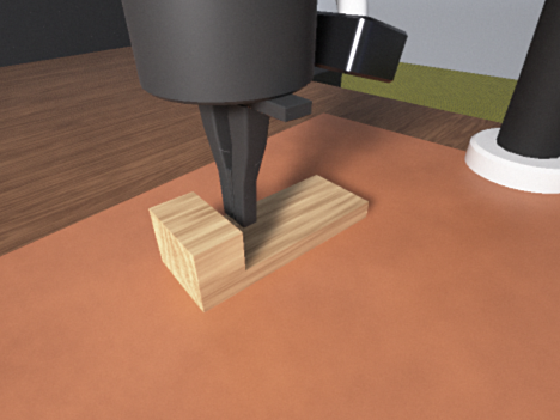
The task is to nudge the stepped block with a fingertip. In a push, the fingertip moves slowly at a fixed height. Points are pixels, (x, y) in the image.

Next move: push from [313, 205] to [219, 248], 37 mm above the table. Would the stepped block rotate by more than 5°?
Yes
